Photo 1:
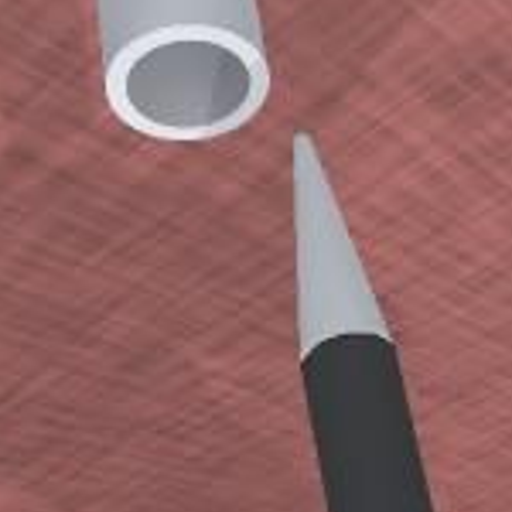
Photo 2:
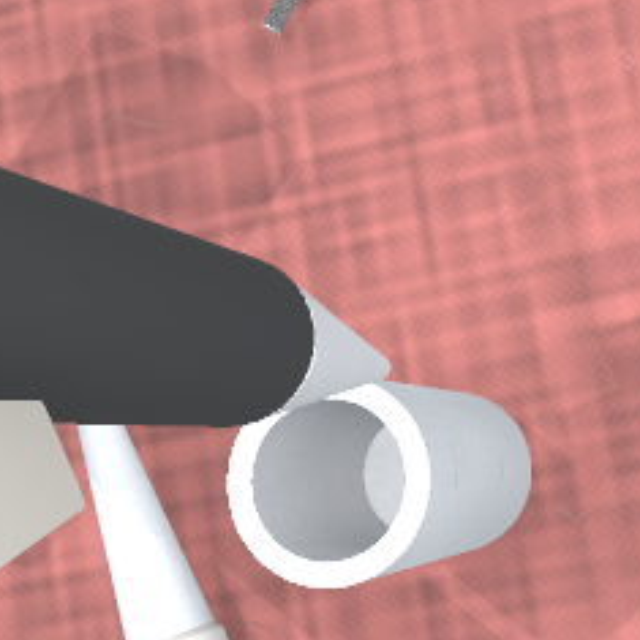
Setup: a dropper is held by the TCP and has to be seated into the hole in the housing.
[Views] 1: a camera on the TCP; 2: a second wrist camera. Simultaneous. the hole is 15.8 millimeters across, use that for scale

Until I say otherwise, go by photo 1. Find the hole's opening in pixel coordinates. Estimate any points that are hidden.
(188,86)

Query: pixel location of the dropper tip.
(301,139)

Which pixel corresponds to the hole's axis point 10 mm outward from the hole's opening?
(197,147)

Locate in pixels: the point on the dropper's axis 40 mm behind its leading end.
(362,425)

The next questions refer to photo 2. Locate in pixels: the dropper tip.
(378,367)

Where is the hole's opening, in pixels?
(327,480)

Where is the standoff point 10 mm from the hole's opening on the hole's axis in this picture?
(283,482)

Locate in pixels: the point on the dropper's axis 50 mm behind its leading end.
(77,312)

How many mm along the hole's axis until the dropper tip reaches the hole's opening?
9.1 mm

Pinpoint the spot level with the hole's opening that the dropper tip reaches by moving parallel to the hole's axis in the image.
(411,373)

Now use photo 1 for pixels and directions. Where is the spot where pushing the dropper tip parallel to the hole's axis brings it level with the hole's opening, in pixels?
(290,85)

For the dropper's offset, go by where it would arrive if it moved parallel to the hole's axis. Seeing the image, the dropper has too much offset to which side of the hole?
The right

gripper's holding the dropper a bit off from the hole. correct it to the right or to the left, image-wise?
to the left

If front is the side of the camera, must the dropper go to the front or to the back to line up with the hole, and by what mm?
To the front, 2.5 mm.

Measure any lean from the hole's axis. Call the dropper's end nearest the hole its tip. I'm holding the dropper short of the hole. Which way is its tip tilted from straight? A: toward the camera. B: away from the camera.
A

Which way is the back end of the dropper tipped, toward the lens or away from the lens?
Away from the lens

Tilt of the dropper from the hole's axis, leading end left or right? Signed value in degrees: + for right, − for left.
-1

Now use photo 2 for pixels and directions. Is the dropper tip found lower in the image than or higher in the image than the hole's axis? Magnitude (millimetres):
Higher, 10.6 mm

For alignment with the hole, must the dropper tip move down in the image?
Yes

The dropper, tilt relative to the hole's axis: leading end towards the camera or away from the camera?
Away

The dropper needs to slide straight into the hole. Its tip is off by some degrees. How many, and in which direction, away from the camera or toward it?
3 degrees, away from the camera.

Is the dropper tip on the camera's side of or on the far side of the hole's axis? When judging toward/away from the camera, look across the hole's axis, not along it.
Camera's side
